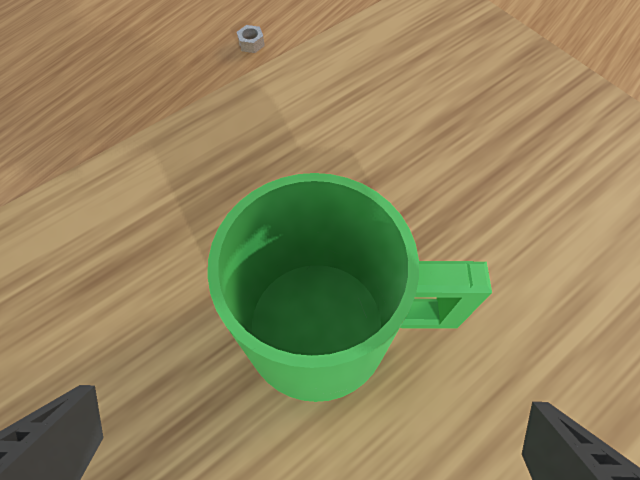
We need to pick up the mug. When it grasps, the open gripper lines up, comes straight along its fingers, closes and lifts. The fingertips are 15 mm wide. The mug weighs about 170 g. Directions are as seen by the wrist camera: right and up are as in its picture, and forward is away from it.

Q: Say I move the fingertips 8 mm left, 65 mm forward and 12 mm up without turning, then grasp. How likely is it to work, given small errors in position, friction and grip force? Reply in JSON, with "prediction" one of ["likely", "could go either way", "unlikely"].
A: {"prediction": "likely"}

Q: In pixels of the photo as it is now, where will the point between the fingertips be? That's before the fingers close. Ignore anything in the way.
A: (294, 320)

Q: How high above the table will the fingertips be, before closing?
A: 47 mm

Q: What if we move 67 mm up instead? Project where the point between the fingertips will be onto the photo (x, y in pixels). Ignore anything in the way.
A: (310, 132)

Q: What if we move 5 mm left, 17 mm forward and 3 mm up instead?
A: (294, 382)
